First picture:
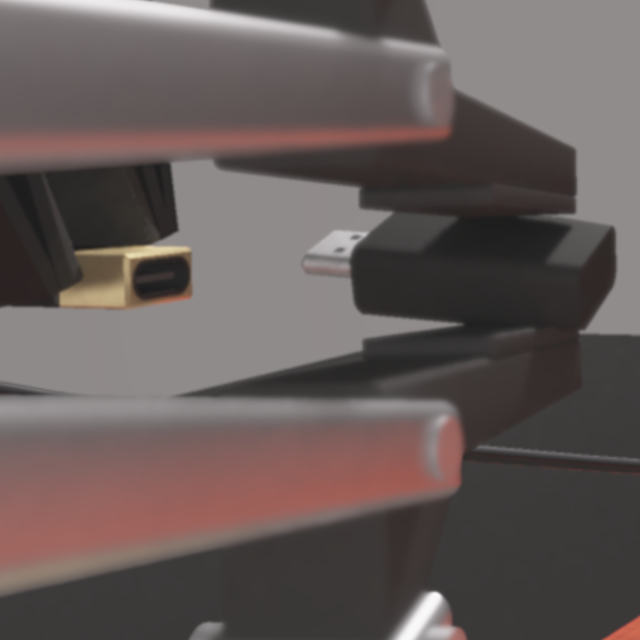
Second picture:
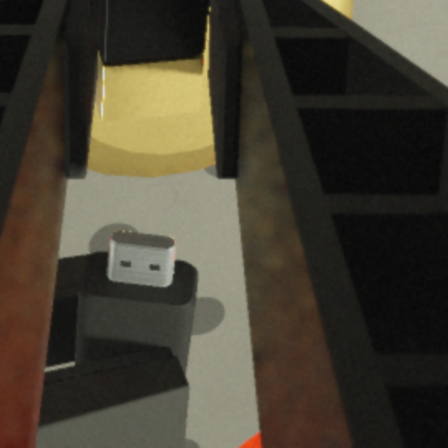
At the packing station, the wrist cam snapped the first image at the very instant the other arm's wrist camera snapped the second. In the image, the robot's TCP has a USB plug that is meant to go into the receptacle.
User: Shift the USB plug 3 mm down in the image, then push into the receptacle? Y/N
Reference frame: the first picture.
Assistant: No. Tilt the USB plug's tail end 4° up in the image, pivoting on its tip. Twist it 19° clockwise, as seen from its tail end. Then make that move, and guide it straight in.
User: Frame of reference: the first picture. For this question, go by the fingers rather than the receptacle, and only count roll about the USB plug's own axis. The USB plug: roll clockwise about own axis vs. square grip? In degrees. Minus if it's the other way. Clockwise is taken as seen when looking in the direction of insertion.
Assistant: -23
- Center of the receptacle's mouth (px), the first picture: (162, 277)
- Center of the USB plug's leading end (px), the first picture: (320, 251)
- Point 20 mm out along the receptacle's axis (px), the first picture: (331, 280)
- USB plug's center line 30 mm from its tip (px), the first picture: (589, 275)
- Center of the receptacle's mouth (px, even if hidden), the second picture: (145, 103)
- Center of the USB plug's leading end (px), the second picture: (143, 239)
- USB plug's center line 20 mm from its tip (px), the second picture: (133, 343)
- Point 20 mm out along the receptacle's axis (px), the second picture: (136, 230)
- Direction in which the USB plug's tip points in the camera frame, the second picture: [0.09, -0.82, -0.56]
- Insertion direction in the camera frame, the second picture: [0.08, -0.86, -0.51]
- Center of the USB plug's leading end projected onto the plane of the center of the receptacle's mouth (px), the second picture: (151, 120)
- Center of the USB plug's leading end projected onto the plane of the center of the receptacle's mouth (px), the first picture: (161, 249)
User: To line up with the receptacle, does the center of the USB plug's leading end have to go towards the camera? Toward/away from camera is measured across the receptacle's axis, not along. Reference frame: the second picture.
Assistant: No
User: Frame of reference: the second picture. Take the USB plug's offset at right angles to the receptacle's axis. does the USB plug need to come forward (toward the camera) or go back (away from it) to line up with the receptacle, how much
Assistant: back, 3 mm
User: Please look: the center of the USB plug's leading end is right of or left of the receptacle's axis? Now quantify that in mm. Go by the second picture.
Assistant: Right, 1 mm
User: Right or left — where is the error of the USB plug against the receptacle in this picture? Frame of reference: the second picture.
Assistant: Right
